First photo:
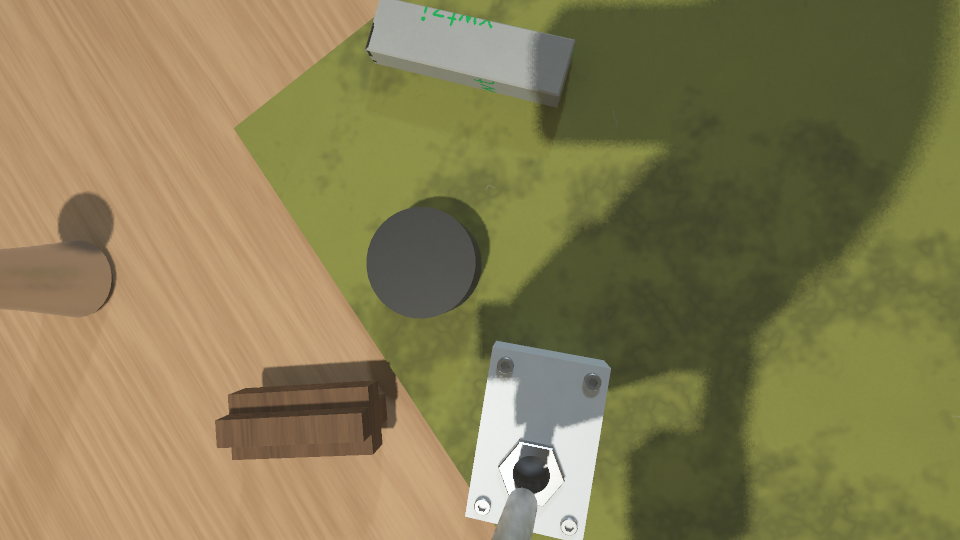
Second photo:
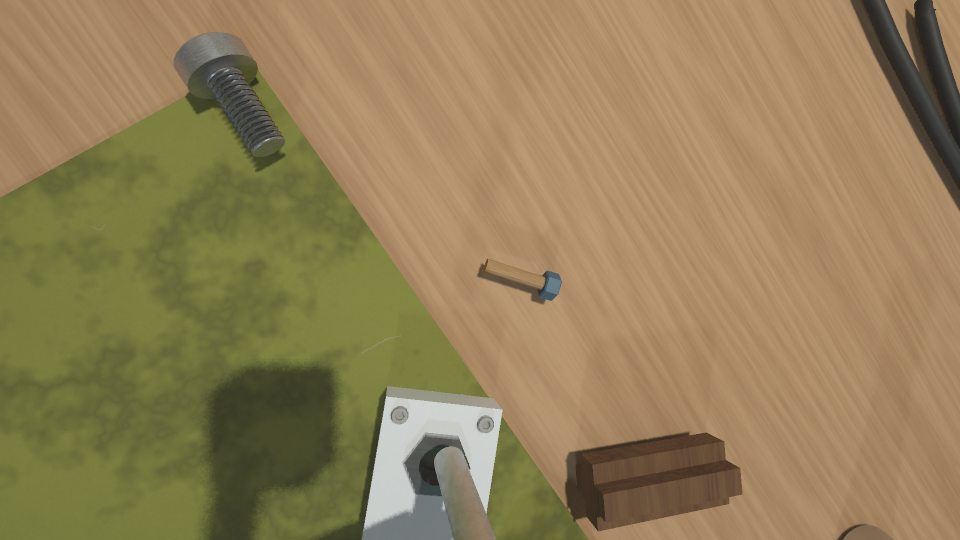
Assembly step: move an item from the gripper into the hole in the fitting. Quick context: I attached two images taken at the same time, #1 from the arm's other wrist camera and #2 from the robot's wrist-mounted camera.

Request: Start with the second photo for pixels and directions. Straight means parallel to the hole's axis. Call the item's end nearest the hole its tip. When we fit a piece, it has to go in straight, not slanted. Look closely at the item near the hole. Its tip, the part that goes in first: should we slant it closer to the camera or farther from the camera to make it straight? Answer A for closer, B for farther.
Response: B
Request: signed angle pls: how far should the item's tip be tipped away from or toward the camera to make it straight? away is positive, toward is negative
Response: +10.4°
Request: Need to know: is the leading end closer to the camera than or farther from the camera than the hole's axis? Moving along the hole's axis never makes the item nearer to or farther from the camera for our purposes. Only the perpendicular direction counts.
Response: Closer
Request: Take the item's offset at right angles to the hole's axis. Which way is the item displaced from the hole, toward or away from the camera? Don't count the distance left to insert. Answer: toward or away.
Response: toward
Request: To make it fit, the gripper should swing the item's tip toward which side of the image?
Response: Right
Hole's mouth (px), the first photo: (531, 474)
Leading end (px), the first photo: (522, 504)
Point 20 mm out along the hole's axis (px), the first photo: (530, 505)
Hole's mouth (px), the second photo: (437, 466)
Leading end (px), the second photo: (449, 460)
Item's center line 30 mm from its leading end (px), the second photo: (470, 528)
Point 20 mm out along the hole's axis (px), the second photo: (443, 495)
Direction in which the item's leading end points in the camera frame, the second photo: [-0.25, -0.15, 0.96]
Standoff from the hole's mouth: 9.1 mm
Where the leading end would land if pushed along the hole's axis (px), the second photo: (446, 449)
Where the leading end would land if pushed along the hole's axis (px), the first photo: (522, 490)
